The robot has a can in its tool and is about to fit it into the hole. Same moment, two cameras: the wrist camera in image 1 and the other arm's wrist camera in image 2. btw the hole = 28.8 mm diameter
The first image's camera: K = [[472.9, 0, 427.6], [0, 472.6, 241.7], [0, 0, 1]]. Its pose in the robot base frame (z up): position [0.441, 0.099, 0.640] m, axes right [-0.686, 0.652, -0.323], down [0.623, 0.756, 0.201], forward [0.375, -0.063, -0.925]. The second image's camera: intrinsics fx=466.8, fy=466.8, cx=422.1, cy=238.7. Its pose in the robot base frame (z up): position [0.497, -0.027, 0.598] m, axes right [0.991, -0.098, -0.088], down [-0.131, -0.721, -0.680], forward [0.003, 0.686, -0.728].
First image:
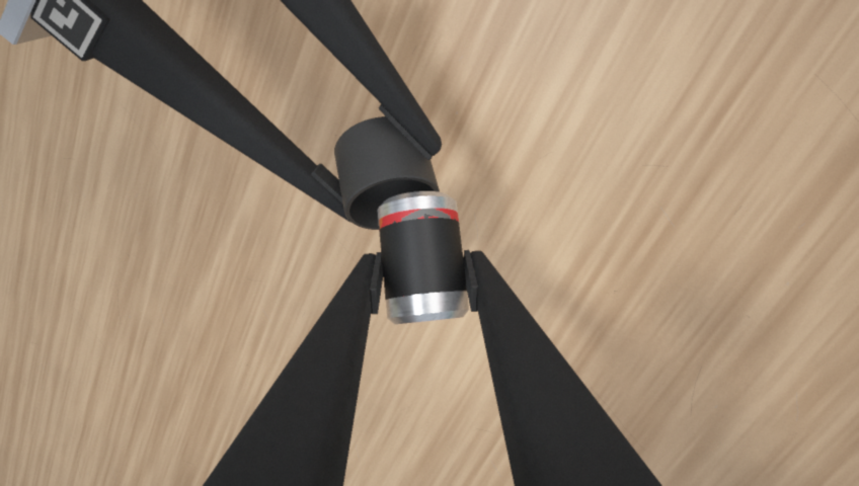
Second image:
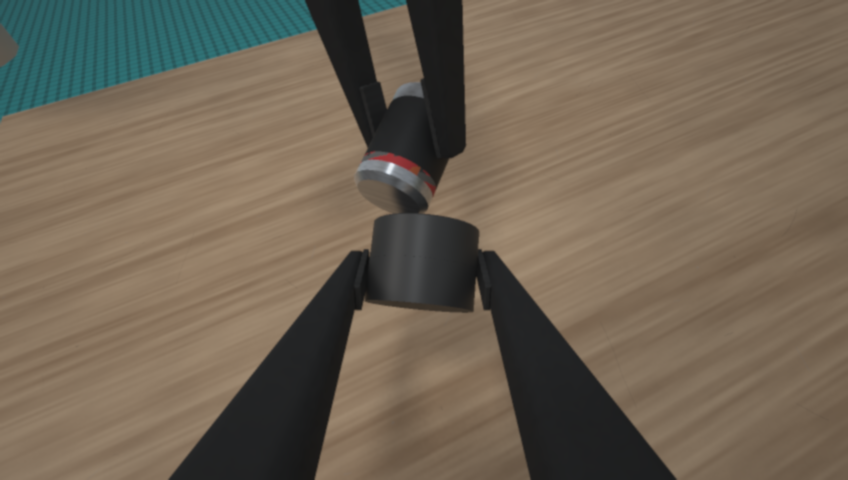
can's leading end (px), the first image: (416, 200)
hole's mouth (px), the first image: (393, 205)
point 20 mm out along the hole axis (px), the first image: (405, 259)
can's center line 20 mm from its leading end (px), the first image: (423, 266)
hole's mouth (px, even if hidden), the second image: (426, 227)
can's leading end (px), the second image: (388, 199)
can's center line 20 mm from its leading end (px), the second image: (413, 144)
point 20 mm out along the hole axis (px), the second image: (432, 164)
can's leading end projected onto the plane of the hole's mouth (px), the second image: (385, 220)
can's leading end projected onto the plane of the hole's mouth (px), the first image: (411, 183)
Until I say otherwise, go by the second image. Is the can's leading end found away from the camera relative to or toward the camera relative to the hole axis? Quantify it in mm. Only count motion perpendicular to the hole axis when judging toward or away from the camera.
3.3 mm toward
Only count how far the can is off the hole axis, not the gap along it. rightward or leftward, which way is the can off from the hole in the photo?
leftward
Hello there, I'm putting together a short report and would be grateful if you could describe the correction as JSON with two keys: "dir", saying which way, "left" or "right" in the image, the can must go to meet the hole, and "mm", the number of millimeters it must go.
{"dir": "right", "mm": 12.3}
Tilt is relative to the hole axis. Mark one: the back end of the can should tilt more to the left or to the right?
left
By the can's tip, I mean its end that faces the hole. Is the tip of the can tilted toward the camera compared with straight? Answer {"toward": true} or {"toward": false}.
{"toward": true}
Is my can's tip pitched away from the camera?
No.
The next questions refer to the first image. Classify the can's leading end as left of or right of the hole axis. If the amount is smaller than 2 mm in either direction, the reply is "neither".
right
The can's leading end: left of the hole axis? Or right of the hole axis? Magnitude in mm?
7.4 mm right
